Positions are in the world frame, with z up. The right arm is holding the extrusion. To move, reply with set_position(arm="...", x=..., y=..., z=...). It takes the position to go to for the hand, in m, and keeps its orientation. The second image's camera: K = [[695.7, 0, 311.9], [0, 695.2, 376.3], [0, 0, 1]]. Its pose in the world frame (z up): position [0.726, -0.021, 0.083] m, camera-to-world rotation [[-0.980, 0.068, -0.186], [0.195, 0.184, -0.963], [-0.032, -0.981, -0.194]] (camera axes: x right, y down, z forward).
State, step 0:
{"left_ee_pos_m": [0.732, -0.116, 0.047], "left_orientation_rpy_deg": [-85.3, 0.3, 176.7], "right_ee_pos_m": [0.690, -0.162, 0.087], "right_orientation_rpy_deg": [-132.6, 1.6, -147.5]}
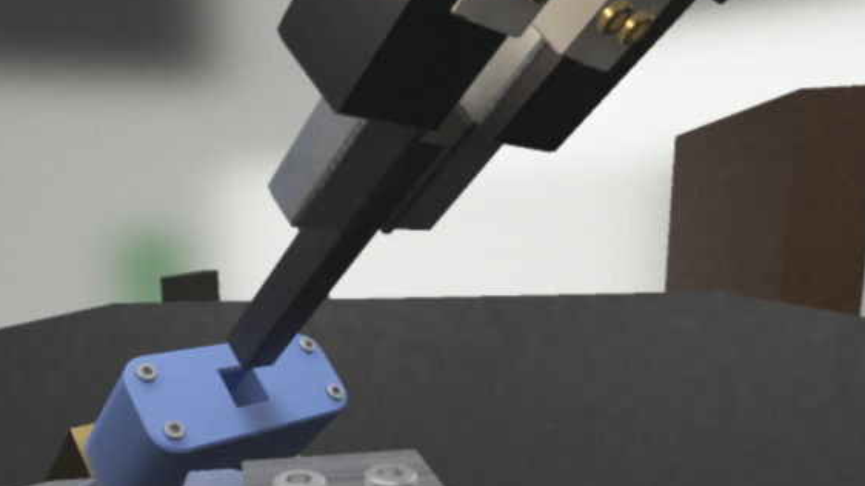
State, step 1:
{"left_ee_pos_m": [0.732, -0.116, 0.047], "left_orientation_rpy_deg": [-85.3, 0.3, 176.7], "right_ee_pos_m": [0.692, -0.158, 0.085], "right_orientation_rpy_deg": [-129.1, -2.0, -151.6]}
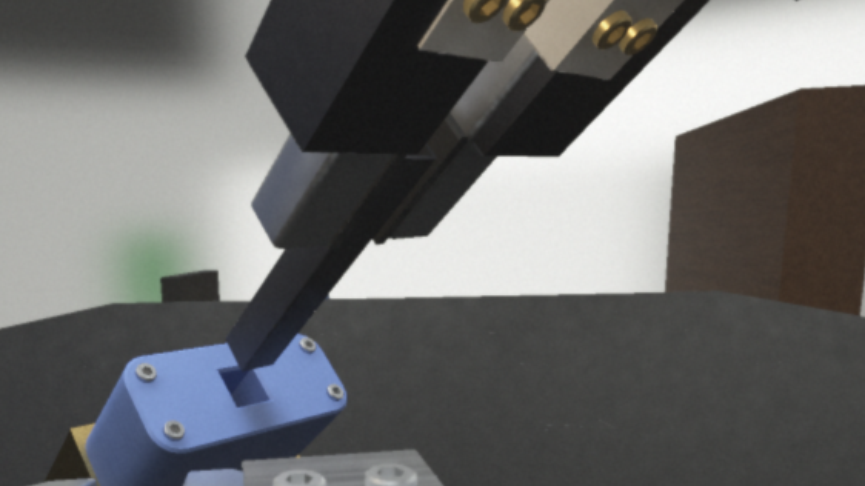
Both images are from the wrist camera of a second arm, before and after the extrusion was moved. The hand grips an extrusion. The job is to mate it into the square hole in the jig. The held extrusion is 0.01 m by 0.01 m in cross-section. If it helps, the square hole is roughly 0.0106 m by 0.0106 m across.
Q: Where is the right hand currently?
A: [0.692, -0.158, 0.085]
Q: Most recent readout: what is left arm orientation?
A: [-85.3, 0.3, 176.7]
